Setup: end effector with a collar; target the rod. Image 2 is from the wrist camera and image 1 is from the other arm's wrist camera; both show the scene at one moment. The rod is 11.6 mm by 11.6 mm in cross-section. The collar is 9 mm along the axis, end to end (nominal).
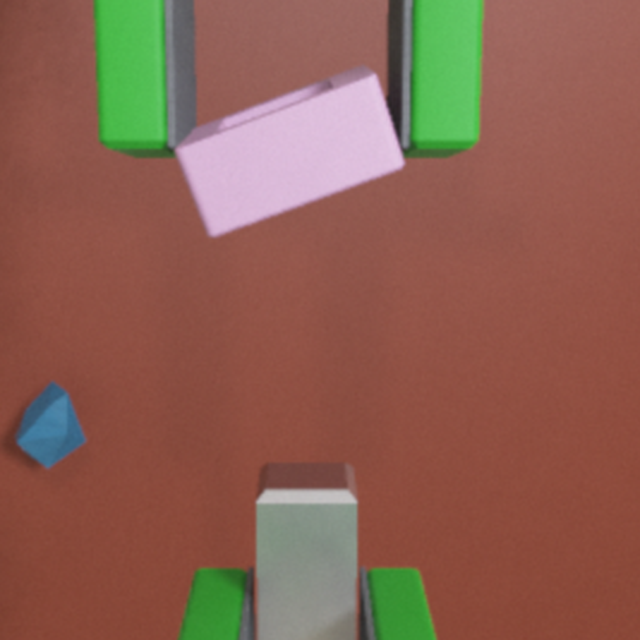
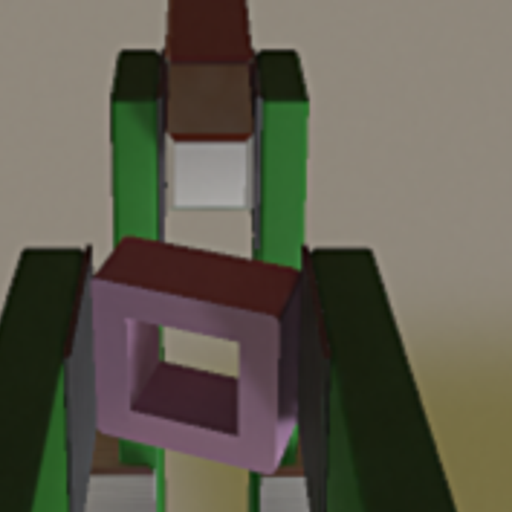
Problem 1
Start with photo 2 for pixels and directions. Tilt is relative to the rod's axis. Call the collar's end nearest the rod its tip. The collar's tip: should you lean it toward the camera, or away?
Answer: away
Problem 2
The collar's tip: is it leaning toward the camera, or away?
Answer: toward
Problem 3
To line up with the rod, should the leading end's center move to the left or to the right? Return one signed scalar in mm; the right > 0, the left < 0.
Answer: 0.2
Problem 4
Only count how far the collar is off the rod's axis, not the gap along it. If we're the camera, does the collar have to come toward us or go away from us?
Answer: toward us
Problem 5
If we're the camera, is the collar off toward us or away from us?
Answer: away from us
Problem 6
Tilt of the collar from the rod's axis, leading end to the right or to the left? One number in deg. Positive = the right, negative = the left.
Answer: 20
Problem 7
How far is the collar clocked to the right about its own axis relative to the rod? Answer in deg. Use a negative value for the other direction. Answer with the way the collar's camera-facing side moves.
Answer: 0
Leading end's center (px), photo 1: [304, 187]
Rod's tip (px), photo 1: [306, 475]
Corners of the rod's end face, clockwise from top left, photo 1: [268, 462], [345, 462], [348, 490], [265, 490]
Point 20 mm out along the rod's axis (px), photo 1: [306, 309]
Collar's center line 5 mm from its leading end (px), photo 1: [288, 142]
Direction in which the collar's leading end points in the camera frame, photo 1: [0.34, 0.87, 0.35]
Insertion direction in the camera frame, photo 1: [0.00, 0.95, 0.32]
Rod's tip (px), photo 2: [210, 175]
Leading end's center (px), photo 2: [211, 327]
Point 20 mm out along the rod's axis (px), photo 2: [211, 252]
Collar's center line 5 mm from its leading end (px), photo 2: [195, 354]
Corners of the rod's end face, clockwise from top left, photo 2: [174, 143], [245, 143], [244, 206], [175, 206]
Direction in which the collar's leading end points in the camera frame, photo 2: [0.35, -0.42, 0.84]
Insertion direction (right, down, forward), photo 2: [0.01, -0.40, 0.92]
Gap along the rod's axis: 33.5 mm
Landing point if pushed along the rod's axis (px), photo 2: [208, 185]
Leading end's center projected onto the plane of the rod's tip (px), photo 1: [305, 480]
